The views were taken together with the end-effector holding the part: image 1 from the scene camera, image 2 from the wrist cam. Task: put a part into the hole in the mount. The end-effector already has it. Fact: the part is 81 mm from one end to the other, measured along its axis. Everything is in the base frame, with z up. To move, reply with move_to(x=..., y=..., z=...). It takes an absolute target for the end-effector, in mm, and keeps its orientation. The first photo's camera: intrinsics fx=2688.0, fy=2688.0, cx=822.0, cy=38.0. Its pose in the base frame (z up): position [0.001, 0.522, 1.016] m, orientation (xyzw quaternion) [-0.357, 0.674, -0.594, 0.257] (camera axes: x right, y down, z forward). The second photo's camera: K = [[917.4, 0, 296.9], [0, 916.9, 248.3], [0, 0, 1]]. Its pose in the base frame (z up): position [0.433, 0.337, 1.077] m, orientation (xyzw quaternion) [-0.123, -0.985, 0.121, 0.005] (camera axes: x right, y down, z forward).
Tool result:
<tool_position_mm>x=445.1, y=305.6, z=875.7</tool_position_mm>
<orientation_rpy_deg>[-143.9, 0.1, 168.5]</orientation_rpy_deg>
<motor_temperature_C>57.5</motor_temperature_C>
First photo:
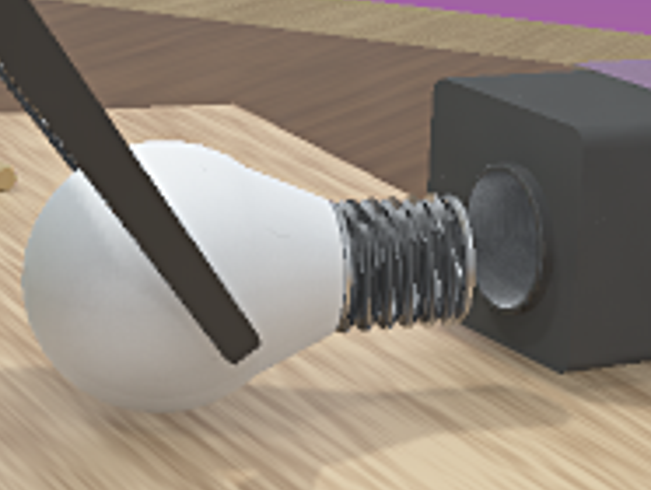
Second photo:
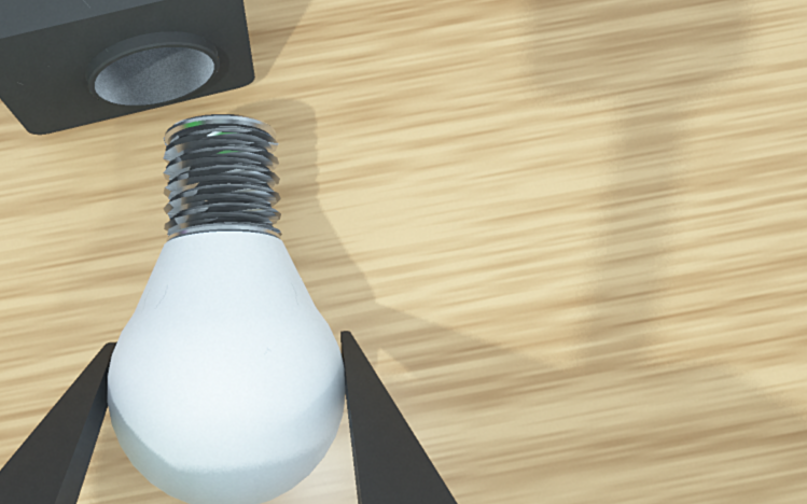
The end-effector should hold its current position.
move_to(x=445.1, y=305.6, z=875.7)
